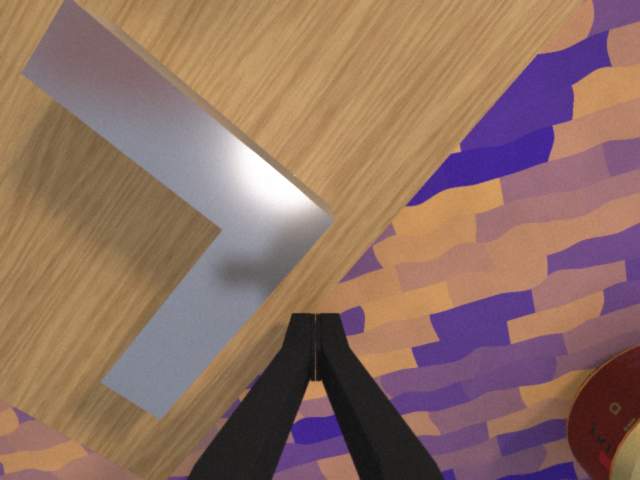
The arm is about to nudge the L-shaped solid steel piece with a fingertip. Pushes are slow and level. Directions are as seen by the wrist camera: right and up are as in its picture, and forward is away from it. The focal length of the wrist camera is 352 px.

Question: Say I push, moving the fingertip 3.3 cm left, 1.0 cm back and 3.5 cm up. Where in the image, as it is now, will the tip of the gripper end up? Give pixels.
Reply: [234, 248]

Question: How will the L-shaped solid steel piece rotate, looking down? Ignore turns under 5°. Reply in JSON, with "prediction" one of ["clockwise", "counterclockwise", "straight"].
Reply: {"prediction": "straight"}

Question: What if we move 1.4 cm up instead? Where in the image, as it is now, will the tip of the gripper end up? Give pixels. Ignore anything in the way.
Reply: [315, 296]
